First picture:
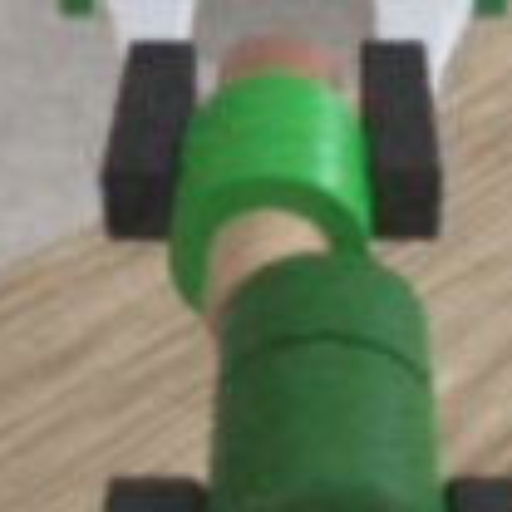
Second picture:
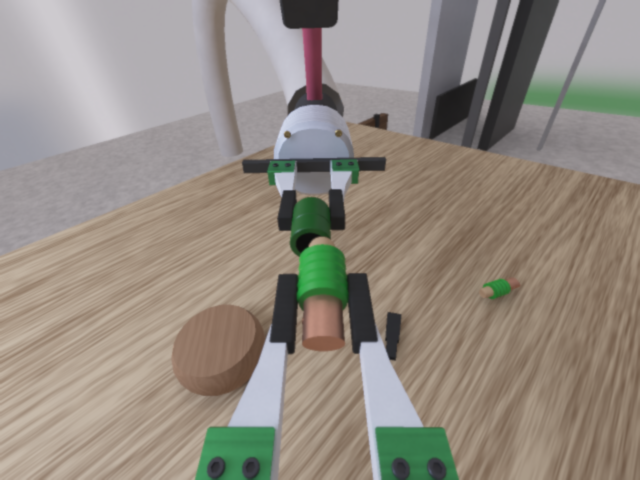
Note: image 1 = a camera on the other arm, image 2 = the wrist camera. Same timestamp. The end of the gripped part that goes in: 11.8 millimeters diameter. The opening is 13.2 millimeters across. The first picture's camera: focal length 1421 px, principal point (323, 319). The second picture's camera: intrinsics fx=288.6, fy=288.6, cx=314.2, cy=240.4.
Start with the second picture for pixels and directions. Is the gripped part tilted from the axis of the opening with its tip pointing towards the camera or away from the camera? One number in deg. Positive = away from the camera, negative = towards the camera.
-3.3
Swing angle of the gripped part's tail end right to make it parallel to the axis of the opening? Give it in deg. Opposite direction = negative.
-0.3
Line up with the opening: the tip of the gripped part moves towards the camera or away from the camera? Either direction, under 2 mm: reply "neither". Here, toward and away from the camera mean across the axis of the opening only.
neither
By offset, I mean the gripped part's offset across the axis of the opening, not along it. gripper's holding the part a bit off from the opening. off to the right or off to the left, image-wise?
to the right
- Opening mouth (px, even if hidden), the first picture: (323, 328)
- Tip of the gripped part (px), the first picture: (266, 326)
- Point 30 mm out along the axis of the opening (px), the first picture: (323, 138)
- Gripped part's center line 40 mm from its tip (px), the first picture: (276, 103)
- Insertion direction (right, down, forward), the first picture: [0.00, 0.66, -0.75]
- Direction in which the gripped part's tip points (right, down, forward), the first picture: [0.00, 0.62, -0.78]
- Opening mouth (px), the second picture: (310, 244)
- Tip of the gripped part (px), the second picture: (322, 245)
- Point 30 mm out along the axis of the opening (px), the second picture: (308, 296)
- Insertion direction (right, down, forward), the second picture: [0.01, -0.62, 0.79]
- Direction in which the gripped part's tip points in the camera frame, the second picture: [0.01, -0.66, 0.75]
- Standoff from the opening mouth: 0.4 mm
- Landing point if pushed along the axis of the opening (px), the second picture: (322, 244)
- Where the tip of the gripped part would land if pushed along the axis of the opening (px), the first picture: (265, 329)
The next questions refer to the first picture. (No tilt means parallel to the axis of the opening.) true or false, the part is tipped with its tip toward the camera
true
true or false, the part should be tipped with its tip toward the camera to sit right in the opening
false
